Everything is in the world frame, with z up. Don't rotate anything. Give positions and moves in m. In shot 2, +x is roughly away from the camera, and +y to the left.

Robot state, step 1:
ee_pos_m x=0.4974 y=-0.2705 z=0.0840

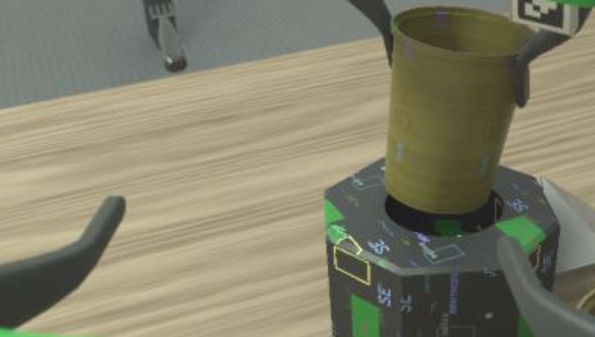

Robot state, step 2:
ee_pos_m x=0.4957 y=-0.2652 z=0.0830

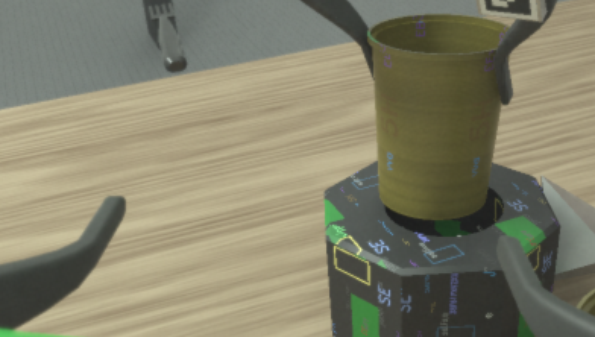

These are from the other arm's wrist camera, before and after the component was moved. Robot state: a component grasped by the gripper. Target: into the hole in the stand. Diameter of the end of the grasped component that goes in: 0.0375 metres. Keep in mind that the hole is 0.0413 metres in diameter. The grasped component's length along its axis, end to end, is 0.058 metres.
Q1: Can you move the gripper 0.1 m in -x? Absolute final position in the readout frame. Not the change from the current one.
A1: x=0.3957 y=-0.2652 z=0.0830

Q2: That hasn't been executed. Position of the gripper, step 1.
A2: x=0.4974 y=-0.2705 z=0.0840

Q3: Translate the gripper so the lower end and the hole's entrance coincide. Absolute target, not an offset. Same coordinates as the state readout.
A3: x=0.4911 y=-0.2693 z=0.0816
